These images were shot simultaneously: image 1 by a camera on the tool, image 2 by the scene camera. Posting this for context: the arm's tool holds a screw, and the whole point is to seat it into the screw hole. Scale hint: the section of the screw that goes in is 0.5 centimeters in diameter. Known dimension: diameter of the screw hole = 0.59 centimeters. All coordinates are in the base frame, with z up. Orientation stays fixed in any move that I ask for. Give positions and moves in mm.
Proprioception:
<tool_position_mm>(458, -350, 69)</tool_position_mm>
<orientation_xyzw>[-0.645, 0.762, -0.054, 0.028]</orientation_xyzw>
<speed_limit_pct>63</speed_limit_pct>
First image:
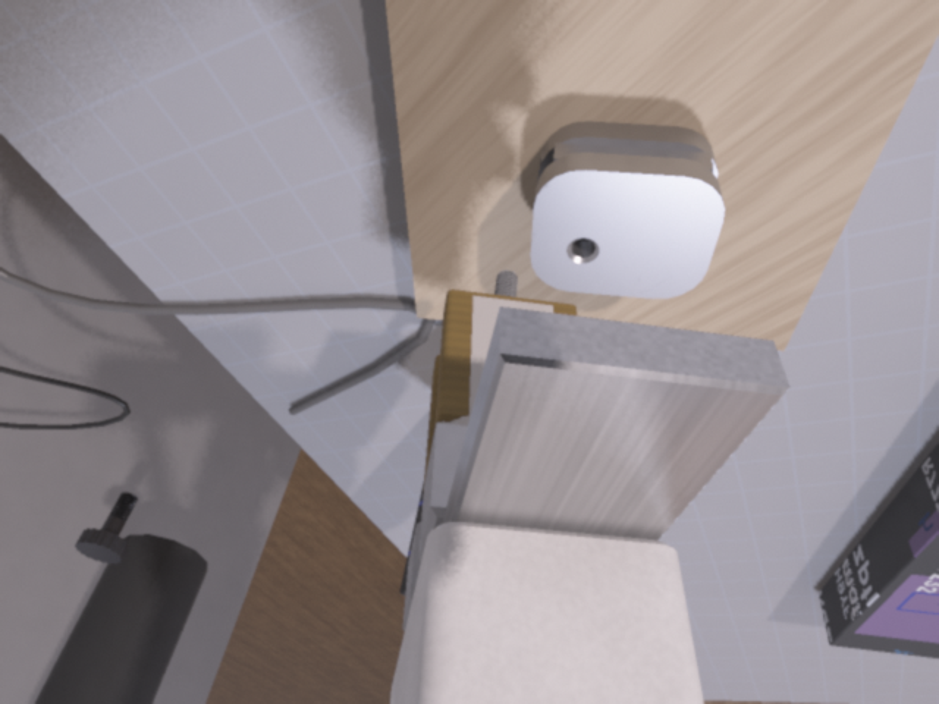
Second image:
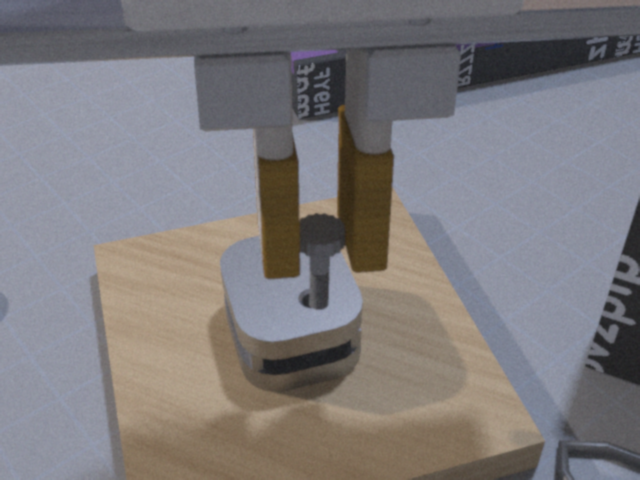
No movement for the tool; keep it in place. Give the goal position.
(458, -350, 69)

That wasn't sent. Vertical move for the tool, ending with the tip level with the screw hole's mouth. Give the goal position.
(458, -350, 54)
